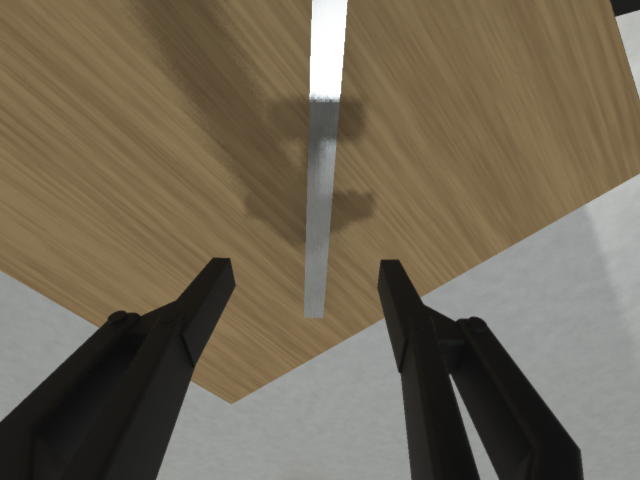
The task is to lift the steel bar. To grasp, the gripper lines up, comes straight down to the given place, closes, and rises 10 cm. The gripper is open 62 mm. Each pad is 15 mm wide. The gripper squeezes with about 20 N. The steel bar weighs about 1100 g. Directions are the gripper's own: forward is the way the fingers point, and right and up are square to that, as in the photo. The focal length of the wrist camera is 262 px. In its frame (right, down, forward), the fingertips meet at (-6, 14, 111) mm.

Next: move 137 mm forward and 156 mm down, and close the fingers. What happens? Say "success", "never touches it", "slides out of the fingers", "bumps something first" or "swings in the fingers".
swings in the fingers

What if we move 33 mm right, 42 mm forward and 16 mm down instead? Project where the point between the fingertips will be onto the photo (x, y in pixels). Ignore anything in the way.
(367, 254)

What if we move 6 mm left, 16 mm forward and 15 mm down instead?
(297, 278)

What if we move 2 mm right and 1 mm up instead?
(309, 271)

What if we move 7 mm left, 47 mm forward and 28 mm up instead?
(297, 177)
